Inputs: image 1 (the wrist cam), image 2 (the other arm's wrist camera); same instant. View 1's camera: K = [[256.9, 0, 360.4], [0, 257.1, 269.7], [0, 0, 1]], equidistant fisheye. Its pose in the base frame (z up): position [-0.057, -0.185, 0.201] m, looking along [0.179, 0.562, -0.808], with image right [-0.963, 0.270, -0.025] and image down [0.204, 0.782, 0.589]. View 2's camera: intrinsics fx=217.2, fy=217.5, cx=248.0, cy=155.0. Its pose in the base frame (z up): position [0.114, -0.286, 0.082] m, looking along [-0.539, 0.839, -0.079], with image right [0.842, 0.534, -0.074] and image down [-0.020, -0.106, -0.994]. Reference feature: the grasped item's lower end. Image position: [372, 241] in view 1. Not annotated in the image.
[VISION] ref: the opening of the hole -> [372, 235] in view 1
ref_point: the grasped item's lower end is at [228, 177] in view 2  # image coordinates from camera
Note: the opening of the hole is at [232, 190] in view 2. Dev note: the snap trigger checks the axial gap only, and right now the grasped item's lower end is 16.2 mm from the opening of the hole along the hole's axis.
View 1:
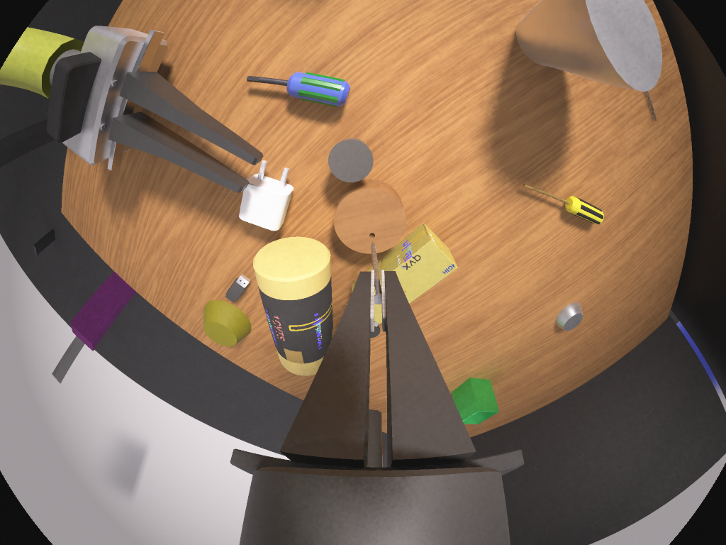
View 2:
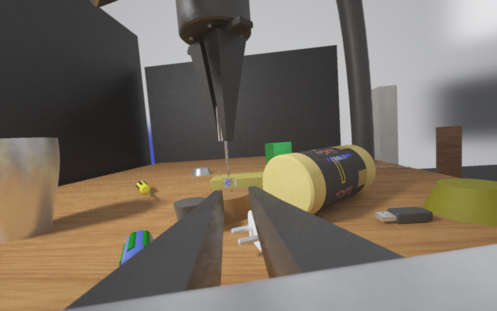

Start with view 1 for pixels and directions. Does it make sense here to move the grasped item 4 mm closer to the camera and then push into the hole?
Not yet. That move goes the wrong way. Tilt the grasped item's tail end 3 deg left, pivoting on its tip. Shift the grasped item 4 mm farther from the camera. Then push it straight in.
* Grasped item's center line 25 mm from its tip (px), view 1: [375, 262]
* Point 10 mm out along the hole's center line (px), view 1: [372, 242]
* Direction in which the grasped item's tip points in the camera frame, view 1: [-0.02, -0.61, 0.79]
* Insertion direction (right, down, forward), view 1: [0.03, -0.59, 0.81]
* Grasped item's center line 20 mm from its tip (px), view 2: [227, 159]
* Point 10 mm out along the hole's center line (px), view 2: [231, 182]
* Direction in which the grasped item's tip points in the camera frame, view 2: [0.09, 1.00, 0.02]
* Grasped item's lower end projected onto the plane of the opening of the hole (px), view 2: [229, 191]
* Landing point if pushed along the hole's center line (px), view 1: [372, 231]
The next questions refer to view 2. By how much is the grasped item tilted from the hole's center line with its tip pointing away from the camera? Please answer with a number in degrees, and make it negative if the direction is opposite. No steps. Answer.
-3
